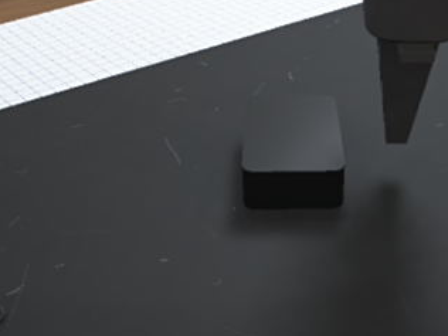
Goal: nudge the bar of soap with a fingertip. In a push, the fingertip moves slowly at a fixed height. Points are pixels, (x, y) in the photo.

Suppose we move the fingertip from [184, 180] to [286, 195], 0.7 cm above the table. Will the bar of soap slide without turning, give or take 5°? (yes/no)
no
